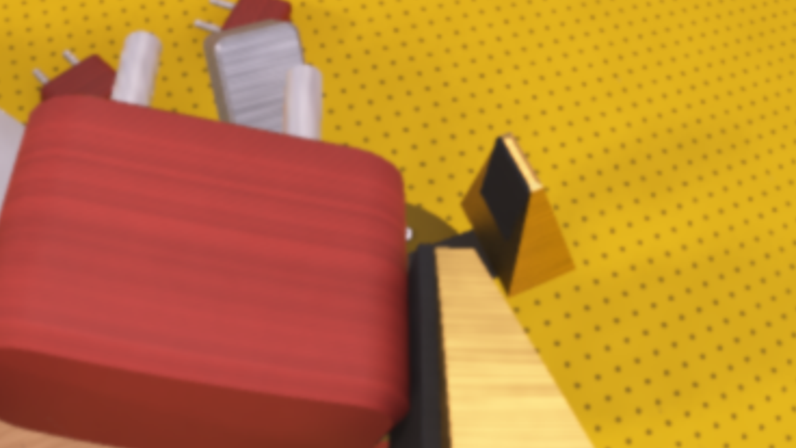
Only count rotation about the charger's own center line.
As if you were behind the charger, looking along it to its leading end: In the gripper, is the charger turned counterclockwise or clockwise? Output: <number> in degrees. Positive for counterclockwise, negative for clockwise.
-11

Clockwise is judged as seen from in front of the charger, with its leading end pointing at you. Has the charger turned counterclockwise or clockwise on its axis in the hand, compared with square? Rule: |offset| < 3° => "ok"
counterclockwise

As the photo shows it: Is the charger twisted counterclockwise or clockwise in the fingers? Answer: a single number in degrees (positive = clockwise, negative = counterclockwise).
11

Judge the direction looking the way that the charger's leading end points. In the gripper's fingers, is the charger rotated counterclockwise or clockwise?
clockwise
